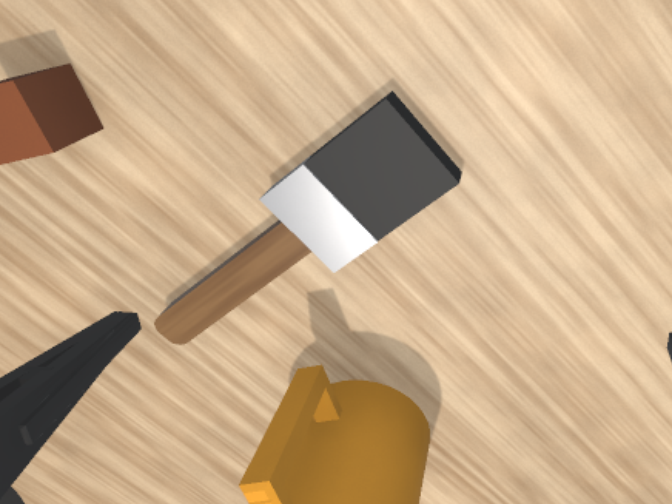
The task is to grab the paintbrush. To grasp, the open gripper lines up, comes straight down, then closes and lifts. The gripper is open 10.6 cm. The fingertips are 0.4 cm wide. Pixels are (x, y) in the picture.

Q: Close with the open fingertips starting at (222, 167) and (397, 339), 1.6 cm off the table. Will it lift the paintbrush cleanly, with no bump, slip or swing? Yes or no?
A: No
